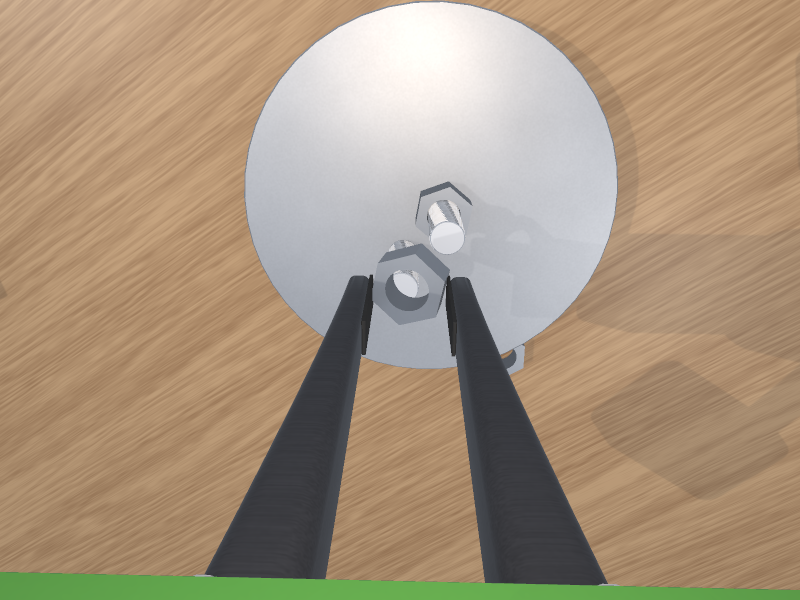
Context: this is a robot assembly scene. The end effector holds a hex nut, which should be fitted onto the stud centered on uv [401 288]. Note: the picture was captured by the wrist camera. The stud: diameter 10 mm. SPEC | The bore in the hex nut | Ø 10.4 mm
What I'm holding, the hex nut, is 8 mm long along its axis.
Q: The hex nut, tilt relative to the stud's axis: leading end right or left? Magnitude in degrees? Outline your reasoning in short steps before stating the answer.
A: Leading end at (414, 277)
10 mm back along its center line: (405, 293)
If it were straight, that would be at (414, 293)
The difference has a component of 8.6 px left
At about 4.36 px/mm, that's 8.6 / 4.36 = 2.0 mm
Its rear end leans asin(2.0 / 10) = 12° that way, so its leading end points right
Final answer: 12° right
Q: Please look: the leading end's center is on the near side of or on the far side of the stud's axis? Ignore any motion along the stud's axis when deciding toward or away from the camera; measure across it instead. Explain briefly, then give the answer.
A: Leading end at (414, 277), stud at (401, 288)
Gap along the axis ≈ 21.1 mm
Pushed straight on, it lands at (414, 250)
Its miss has a component of 38.5 px to the near side
Scale that way ≈ 3.37 px/mm
Offset = 38.5 / 3.37 = 11.4 mm
Final answer: near side
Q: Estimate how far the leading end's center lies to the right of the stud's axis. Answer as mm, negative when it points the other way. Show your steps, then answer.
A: Leading end at (414, 277), stud at (401, 288)
Gap along the axis ≈ 21.1 mm
Pushed straight on, it lands at (414, 250)
Its miss has a component of 11.5 px right
Scale that way ≈ 3.59 px/mm
Offset = 11.5 / 3.59 = 3.2 mm
Final answer: +3.2
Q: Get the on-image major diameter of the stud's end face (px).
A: 34
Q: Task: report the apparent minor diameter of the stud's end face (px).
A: 31
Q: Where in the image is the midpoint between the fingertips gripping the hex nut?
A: (409, 289)
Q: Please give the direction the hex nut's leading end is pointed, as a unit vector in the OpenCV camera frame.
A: [0.22, -0.38, 0.90]
